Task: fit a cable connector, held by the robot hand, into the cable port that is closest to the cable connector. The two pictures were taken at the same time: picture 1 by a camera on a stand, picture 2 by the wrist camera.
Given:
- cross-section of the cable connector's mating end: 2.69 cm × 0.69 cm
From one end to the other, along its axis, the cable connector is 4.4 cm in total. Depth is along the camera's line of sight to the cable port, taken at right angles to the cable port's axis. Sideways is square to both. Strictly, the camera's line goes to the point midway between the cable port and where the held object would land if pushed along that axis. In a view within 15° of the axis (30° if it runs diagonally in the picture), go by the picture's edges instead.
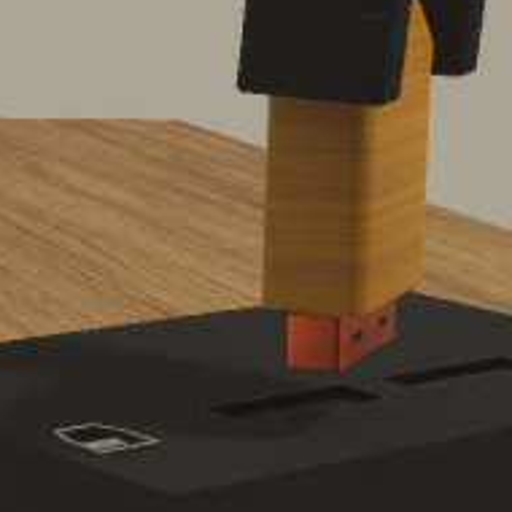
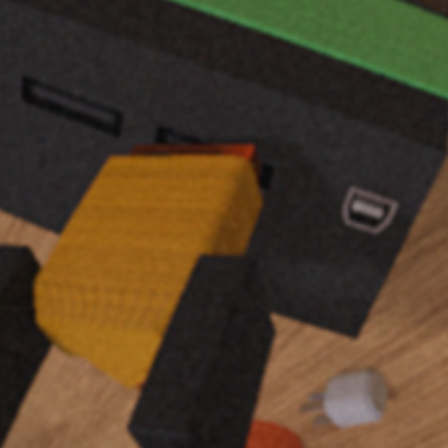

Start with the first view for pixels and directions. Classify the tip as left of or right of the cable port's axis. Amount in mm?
5 mm right
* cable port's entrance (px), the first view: (294, 403)
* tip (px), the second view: (195, 158)
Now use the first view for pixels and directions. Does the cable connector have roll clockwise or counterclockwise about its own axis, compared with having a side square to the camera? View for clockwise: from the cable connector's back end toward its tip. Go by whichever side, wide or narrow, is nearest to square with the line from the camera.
clockwise
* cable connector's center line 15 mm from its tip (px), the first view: (346, 233)
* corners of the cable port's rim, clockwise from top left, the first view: (200, 409), (341, 384), (386, 397), (245, 423)
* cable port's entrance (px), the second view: (212, 158)
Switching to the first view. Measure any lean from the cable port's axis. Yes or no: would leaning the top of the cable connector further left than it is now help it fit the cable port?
no
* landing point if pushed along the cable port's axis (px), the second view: (208, 137)
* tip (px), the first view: (341, 352)
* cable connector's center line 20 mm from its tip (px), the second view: (157, 231)
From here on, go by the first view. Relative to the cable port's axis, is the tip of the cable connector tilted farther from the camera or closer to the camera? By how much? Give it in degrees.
2° closer
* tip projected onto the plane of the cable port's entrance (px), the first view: (334, 410)
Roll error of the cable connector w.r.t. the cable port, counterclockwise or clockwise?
counterclockwise
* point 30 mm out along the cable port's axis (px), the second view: (158, 255)
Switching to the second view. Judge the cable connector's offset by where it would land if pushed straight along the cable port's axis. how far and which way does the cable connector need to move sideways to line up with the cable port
3 mm right
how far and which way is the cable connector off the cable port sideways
3 mm left
